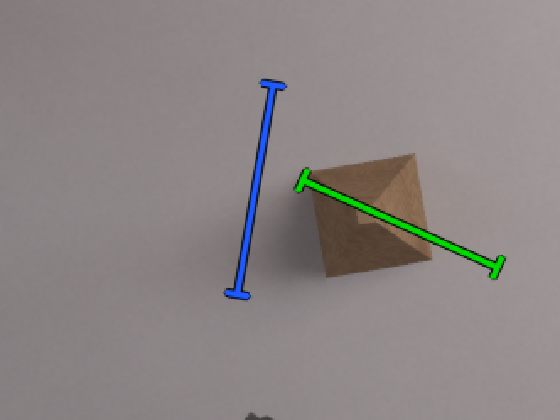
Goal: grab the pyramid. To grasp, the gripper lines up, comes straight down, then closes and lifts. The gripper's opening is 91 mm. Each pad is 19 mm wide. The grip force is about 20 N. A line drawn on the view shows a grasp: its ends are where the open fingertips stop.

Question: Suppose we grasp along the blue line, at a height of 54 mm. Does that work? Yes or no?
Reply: No
